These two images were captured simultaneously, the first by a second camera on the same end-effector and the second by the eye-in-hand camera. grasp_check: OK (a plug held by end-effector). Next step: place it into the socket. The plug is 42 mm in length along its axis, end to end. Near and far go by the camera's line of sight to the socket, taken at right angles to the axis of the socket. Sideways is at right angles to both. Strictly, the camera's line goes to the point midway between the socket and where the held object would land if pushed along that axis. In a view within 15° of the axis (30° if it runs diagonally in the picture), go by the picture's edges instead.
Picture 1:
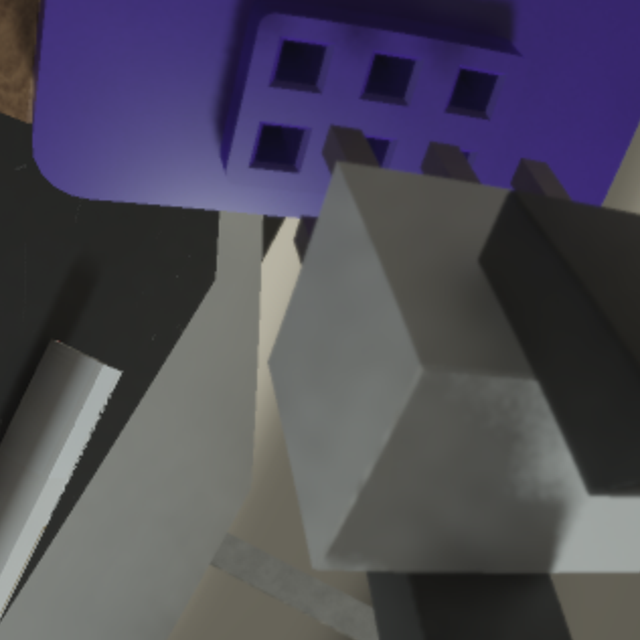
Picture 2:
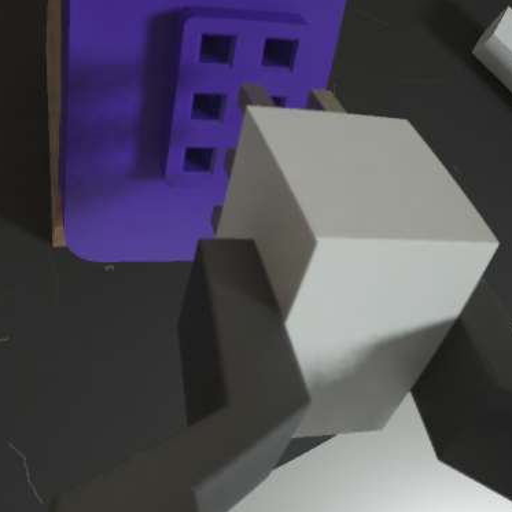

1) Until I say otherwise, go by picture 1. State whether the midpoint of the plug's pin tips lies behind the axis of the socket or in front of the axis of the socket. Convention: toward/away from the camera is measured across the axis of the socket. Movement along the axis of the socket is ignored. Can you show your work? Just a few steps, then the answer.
Picture 1: tip at x=422, y=200, socket at x=379, y=119
Picture 2: tip at x=268, y=158, socket at x=237, y=110
Let g be the gap along the axis, d the offset away from picture 1's camera, and s the offset to the right in picture 1
s ≈ 0.0 mm
In picture 1 it looks 10.4 mm out along the axis: 0.56 g + 0.83 d = 10.4
In picture 2 it looks 0.8 mm across the axis (right is positive): 0.99 d - 0.12 s = 0.8
Solving: g = 17.4 mm, d = 0.8 mm
So: behind
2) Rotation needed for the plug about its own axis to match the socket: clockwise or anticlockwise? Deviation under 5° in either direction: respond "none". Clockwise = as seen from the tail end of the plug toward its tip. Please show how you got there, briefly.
Across its tip, its midline runs from x=311, y=184 to x=522, y=216
Matched to the socket, that would run from x=310, y=186 to x=522, y=214
So it's rolled about 1° clockwise
So: none
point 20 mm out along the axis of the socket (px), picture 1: x=426, y=209
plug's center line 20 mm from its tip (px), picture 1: x=478, y=315
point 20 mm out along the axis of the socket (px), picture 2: x=268, y=170
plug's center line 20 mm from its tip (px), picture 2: x=306, y=236
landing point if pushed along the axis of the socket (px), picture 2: x=241, y=107
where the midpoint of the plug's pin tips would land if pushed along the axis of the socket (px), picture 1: x=381, y=124
